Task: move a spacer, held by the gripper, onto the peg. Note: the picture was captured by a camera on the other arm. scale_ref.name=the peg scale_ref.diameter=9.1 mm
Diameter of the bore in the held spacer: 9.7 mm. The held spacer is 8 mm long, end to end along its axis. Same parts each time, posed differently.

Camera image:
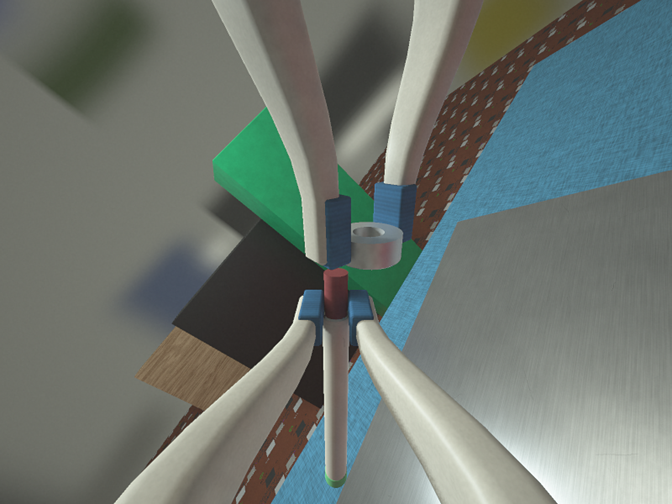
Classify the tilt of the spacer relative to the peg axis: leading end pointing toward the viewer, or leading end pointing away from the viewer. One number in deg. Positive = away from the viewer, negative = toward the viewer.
6
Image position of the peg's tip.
(336, 272)
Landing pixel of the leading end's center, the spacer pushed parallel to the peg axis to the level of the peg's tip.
(366, 286)

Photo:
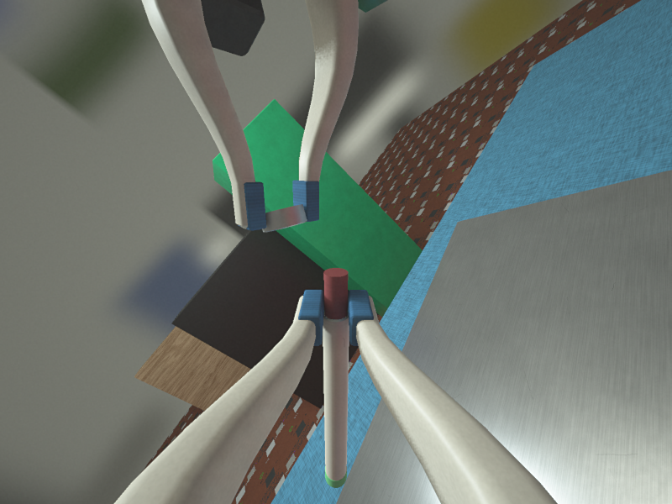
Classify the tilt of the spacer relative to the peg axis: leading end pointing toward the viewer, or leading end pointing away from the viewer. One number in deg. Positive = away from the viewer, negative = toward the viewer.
-7
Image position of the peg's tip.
(336, 272)
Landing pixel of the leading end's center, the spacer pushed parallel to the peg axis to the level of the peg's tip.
(287, 253)

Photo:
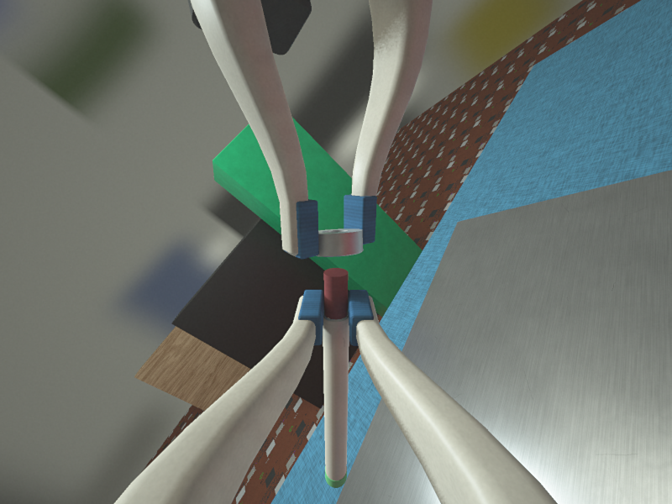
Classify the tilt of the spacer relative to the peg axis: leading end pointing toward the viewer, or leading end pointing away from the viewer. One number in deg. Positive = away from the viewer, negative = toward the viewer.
-8
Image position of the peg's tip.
(336, 272)
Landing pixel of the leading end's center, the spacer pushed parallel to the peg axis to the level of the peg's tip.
(336, 269)

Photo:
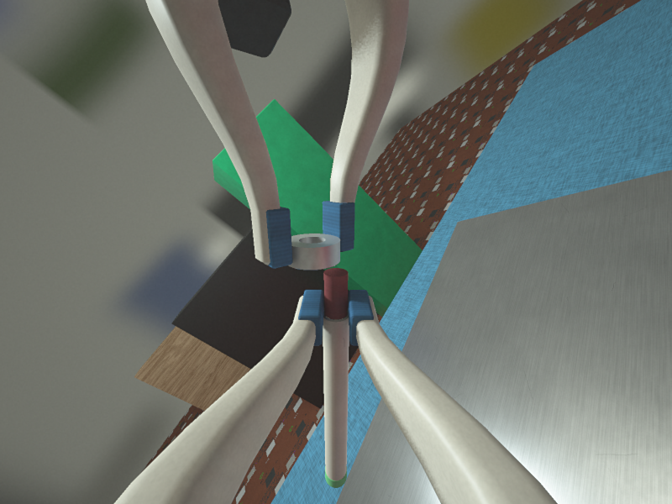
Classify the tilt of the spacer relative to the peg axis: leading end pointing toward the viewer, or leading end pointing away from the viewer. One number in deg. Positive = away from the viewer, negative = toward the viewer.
0
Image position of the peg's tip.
(336, 272)
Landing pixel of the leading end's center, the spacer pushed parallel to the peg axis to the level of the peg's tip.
(313, 272)

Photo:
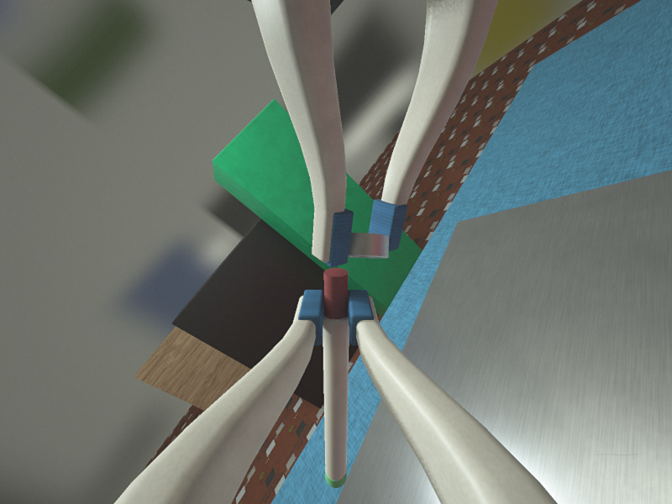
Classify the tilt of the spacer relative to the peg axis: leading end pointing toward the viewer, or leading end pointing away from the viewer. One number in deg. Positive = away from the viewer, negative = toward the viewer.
-20
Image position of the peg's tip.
(336, 272)
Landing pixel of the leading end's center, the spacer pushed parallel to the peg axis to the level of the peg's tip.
(360, 269)

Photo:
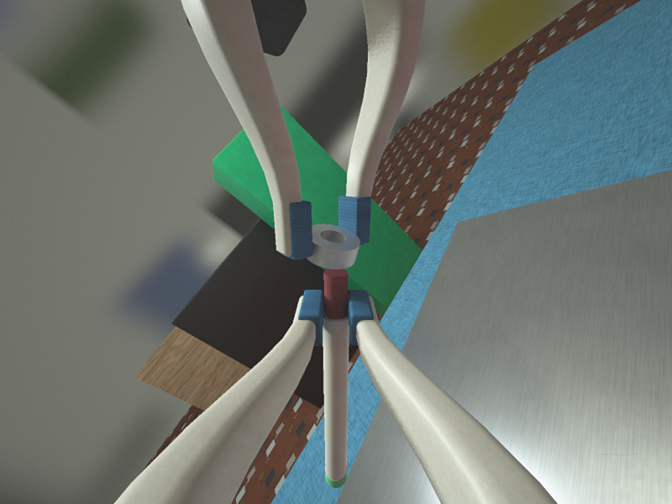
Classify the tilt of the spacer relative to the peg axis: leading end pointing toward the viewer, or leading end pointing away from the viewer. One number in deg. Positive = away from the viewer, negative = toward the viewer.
13
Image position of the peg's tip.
(336, 272)
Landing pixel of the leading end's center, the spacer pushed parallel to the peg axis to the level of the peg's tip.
(329, 268)
